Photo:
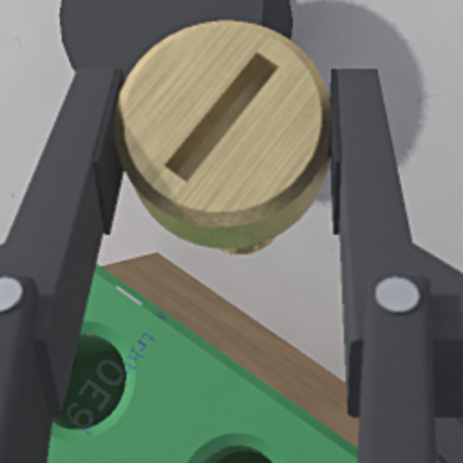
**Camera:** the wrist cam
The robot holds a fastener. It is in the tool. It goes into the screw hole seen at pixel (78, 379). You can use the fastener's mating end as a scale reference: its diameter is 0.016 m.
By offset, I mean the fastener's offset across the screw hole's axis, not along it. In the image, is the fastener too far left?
No
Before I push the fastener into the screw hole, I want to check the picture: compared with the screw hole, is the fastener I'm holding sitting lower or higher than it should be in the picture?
higher
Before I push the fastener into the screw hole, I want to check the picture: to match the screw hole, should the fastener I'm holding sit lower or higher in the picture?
lower
